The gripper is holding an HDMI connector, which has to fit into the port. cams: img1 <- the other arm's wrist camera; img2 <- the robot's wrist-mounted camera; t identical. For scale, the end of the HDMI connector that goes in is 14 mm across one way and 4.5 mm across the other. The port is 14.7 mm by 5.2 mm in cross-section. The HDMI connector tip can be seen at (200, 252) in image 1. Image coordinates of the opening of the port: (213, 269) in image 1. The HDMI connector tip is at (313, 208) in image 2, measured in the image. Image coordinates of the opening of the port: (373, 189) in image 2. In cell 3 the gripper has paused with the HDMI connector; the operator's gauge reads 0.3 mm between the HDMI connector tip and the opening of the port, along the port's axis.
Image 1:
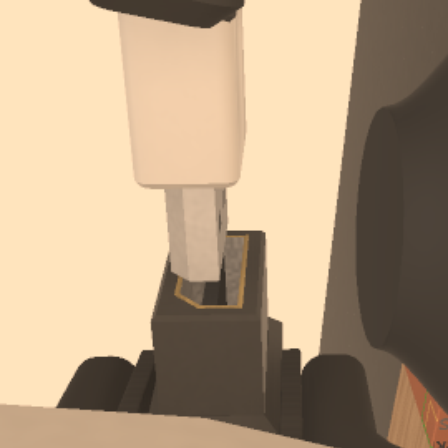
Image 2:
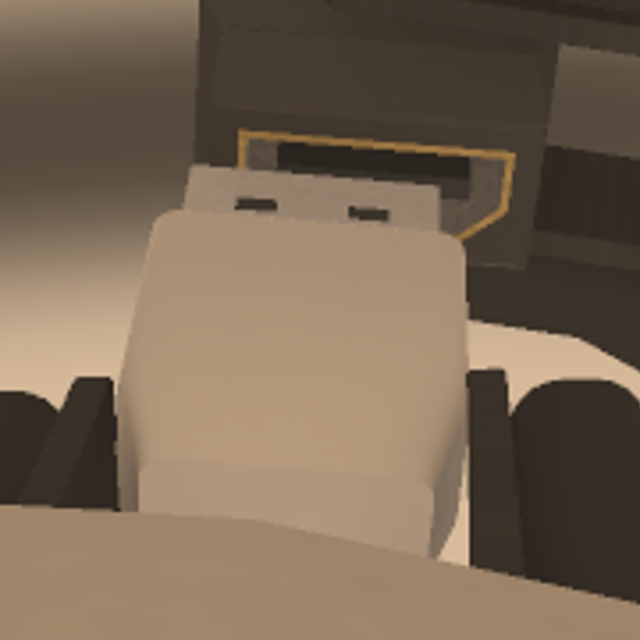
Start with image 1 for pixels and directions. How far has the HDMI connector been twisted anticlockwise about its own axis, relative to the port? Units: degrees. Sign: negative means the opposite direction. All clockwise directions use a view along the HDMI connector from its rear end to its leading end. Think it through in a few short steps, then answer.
Across its leading end, its midline runs from (176, 252) to (224, 251)
Matched to the port, that would run from (176, 252) to (224, 251)
So it's rolled about 0°
Answer: 0
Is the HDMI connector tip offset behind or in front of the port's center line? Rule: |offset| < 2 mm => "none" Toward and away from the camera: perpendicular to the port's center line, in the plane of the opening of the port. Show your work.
Image 1: leading end at (200, 252), port at (213, 269)
Image 2: leading end at (313, 208), port at (373, 189)
Let g be the gap along the axis, d the offset away from image 1's camera, and s the offset to the right in image 1
s ≈ -1.1 mm
In image 1 it looks 1.7 mm out along the axis: 0.91 g + 0.42 d = 1.7
In image 2 it looks -3.4 mm across the axis (right is positive): -1.0 d - 0.03 s = -3.4
Solving: g = 0.3 mm, d = 3.4 mm
Answer: Behind
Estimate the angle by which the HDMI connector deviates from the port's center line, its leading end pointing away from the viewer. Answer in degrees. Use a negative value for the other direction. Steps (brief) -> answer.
If it were straight, the HDMI connector would be seen about 66° from end-on
It's seen about 67° from end-on
Its rear end leans 67 - 66 = 1° away from the viewer, so its leading end points toward the viewer
Answer: -1
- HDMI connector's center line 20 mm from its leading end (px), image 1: (186, 31)
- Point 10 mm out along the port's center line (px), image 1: (206, 164)
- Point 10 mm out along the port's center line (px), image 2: (372, 278)
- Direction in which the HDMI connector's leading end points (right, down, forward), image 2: [-0.01, -0.58, 0.82]
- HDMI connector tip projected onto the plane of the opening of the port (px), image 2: (313, 206)
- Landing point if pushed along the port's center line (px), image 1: (200, 254)
